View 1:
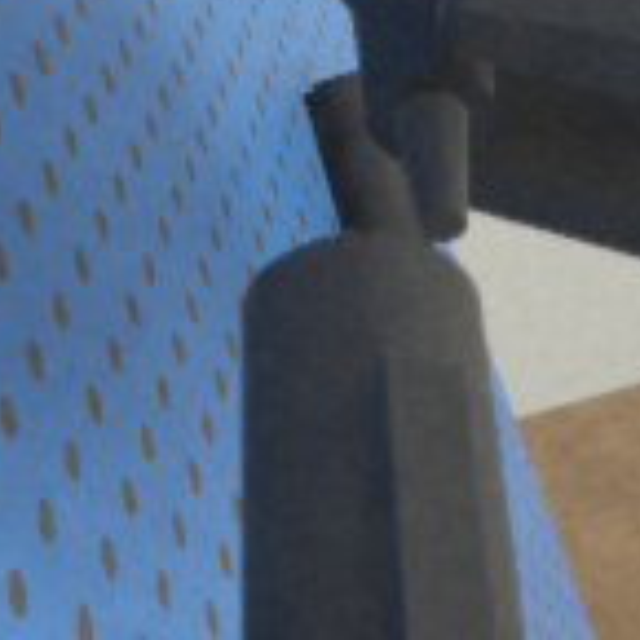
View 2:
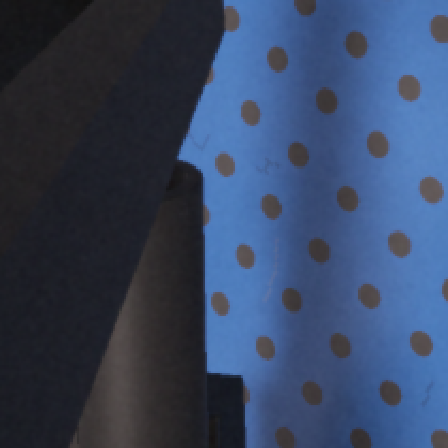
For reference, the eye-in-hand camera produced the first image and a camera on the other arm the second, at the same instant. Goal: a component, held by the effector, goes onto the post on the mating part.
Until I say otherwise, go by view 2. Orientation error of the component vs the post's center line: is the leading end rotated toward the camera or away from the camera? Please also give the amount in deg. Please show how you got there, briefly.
Leading end at (136, 178)
30 mm back along its center line: (142, 401)
If it were straight, that would be at (142, 401)
The difference has a component of 0.0 px toward the camera
At about 4.34 px/mm, that's 0.0 / 4.34 = 0.0 mm
Its back end leans asin(0.0 / 30) = 0° that way
Final answer: 0 deg
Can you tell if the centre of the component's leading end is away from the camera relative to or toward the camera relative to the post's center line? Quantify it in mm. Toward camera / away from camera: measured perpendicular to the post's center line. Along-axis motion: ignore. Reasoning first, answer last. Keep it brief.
View 2: leading end at (136, 178), post at (135, 125)
View 1: leading end at (360, 309), post at (443, 226)
Let g be the gap along the axis, d the offset away from view 2's camera, and s the offset to the right in view 2
s ≈ -0.2 mm
In view 2 it looks 6.4 mm out along the axis: 0.95 g - 0.32 d = 6.4
In view 1 it looks -6.1 mm across the axis (right is positive): -0.85 d - 0.53 s = -6.1
Solving: g = 9.2 mm, d = 7.3 mm
Final answer: 7.3 mm away
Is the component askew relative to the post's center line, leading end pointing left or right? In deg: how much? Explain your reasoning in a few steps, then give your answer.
Leading end at (136, 178)
30 mm back along its center line: (142, 401)
If it were straight, that would be at (142, 401)
The difference has a component of 0.0 px left
At about 8.35 px/mm, that's 0.0 / 8.35 = 0.0 mm
Its back end leans asin(0.0 / 30) = 0° that way
Final answer: 0 deg
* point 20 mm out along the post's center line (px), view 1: (476, 495)
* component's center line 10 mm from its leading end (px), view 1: (370, 451)
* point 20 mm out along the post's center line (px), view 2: (140, 287)
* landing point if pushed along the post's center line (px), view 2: (133, 105)
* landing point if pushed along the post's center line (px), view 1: (353, 196)
